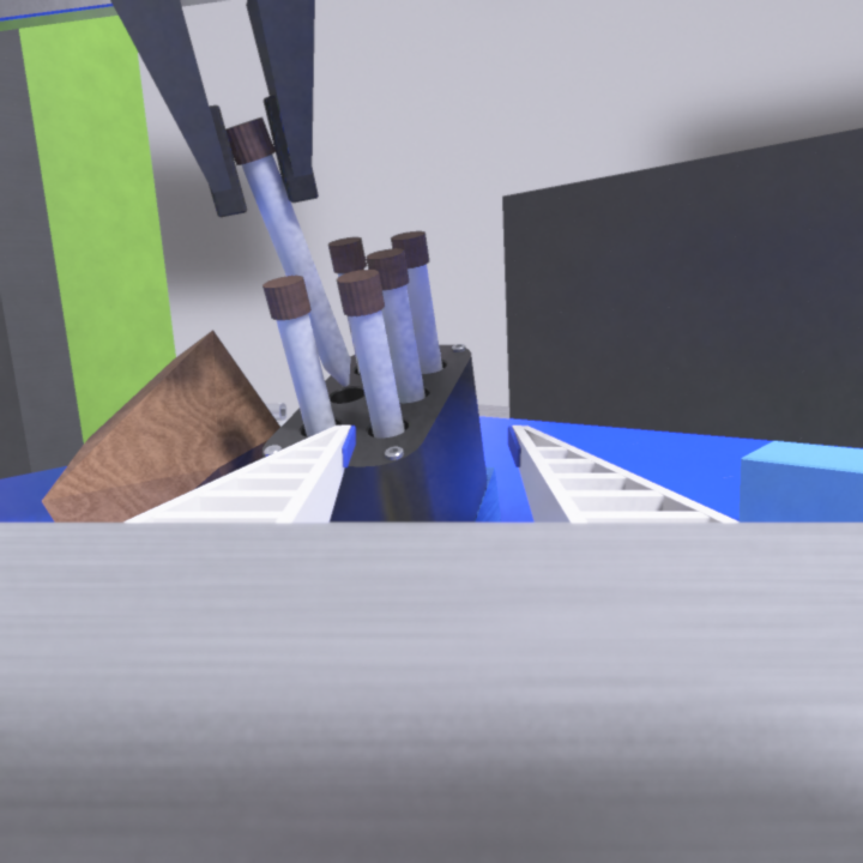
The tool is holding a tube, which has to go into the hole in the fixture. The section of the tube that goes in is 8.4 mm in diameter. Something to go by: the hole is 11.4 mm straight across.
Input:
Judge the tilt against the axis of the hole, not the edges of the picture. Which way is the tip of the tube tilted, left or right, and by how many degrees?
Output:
Right, 8 degrees
